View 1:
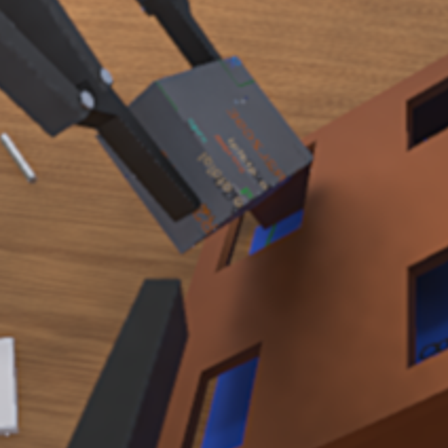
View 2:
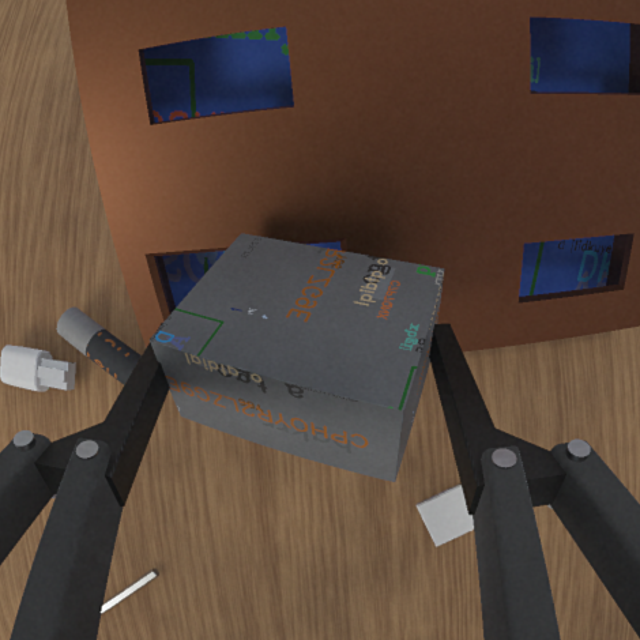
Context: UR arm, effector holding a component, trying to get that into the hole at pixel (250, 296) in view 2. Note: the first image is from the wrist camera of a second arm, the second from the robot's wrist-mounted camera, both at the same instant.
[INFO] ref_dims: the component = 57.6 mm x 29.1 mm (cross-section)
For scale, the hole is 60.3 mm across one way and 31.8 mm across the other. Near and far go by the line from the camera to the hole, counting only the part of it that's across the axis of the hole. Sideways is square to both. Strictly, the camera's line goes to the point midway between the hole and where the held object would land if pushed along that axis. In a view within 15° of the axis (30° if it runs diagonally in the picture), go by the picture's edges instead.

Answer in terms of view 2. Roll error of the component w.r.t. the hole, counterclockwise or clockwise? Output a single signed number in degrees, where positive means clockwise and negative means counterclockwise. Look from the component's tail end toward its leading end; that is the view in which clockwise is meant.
+4.8

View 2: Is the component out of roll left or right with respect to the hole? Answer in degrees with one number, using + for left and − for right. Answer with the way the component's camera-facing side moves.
-4.8

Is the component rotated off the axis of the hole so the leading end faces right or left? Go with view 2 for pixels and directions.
right

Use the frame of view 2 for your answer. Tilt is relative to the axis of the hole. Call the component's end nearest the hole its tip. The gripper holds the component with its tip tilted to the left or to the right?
The tip is tilted to the right.

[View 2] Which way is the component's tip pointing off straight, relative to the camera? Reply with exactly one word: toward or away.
toward

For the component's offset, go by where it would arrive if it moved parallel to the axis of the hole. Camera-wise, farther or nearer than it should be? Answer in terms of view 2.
Nearer

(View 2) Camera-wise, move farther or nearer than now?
Farther
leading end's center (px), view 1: (251, 204)
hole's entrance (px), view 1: (268, 202)
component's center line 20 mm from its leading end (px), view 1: (214, 155)
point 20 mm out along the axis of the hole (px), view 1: (235, 160)
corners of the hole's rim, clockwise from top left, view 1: (245, 183), (312, 144), (296, 226), (219, 268)
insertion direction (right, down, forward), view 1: [0.53, 0.77, 0.35]
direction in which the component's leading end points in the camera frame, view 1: [0.61, 0.79, -0.02]
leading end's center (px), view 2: (338, 291)
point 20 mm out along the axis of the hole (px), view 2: (240, 332)
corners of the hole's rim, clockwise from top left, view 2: (151, 259), (340, 244), (348, 331), (175, 340)
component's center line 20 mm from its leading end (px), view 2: (312, 340)
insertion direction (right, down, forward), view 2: [-0.01, -0.41, 0.91]
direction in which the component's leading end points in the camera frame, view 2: [0.32, -0.53, 0.78]
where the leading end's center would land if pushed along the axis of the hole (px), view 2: (338, 269)
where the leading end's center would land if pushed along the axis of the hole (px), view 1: (276, 235)

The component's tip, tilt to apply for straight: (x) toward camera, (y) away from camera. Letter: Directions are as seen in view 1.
y
